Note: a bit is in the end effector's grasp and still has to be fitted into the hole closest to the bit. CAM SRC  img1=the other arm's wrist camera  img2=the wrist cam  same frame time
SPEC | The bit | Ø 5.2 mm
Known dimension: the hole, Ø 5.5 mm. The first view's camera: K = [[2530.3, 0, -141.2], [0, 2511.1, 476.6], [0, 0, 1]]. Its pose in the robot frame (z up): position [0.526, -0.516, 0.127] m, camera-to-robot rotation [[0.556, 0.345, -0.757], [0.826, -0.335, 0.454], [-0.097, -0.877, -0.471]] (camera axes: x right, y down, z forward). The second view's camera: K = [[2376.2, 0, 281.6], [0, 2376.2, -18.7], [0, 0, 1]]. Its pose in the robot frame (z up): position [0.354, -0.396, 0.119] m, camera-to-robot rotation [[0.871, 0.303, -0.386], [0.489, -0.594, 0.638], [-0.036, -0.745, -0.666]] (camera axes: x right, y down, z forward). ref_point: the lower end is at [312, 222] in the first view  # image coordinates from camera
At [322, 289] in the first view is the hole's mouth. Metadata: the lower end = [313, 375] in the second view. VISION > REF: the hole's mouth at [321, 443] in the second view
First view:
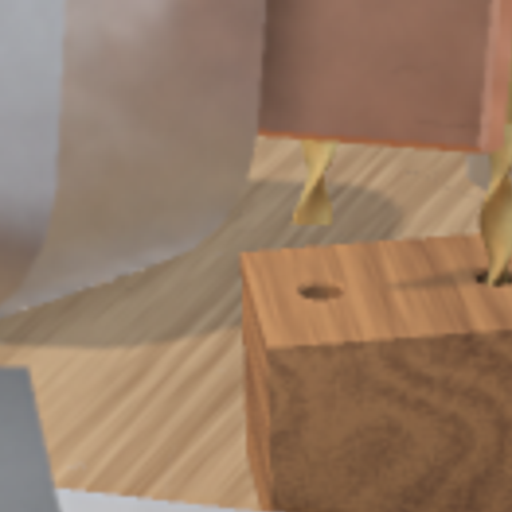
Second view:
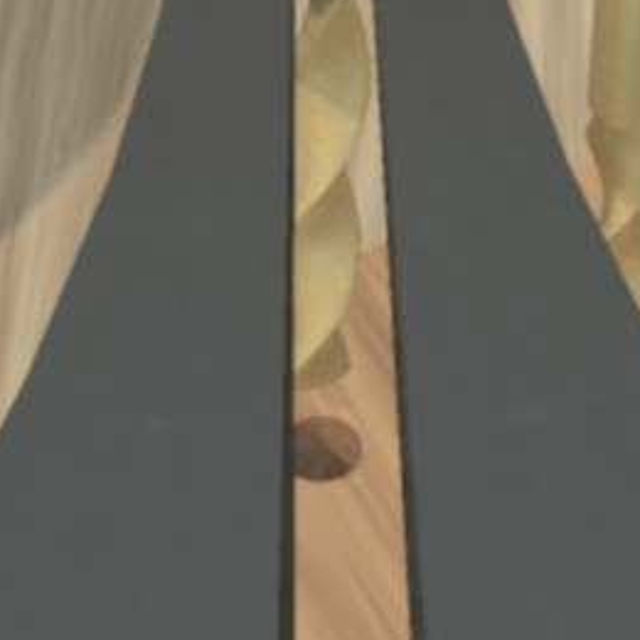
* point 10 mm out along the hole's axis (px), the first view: [321, 218]
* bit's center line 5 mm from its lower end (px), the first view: [315, 184]
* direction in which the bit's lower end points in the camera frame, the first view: [0.01, 0.90, 0.43]
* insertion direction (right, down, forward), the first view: [0.10, 0.88, 0.47]
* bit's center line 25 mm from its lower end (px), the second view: [326, 67]
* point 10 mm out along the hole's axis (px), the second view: [317, 347]
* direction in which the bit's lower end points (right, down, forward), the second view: [-0.02, 0.80, 0.60]
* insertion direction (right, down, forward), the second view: [0.04, 0.75, 0.67]
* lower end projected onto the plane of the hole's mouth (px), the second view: [317, 475]
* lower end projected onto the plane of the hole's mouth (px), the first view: [313, 297]
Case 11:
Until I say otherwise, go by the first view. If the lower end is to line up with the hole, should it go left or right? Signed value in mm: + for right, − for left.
1.1
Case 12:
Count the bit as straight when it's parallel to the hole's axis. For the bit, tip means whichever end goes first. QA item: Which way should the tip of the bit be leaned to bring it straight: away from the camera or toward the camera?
The tip should be leaned 3.7° away from the camera.
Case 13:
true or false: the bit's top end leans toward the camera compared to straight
false
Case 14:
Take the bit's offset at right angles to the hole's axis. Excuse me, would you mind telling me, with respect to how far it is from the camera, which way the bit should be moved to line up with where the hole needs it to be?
Farther from the camera
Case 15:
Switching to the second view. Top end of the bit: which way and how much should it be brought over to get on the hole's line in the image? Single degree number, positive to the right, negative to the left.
-3.5°
